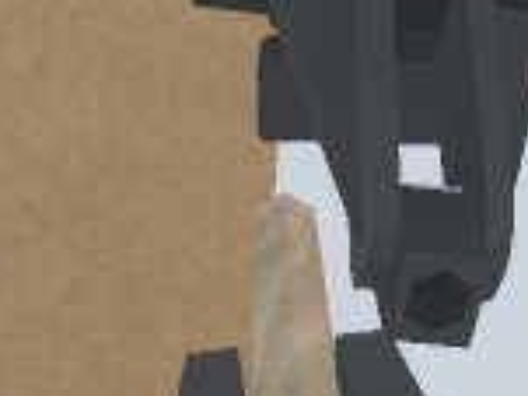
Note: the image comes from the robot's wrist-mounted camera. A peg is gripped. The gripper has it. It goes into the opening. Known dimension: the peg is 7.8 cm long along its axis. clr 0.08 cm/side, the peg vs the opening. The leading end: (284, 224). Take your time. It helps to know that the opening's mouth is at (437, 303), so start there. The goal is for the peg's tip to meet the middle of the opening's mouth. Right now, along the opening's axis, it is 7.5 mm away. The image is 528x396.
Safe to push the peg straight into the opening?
Not yet. Tilt the peg's tail end 4° away from the camera, pivoting on its leading end. Roll it 6° clockwise, as seen from its tail end. Shift the peg 23 mm right and 24 mm away from the camera. Then guide it straight in.
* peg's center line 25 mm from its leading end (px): (288, 287)
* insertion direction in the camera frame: [-0.01, -0.58, 0.81]
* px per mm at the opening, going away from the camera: 4.9
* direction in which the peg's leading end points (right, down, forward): [-0.01, -0.52, 0.86]
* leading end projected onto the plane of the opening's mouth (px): (283, 205)
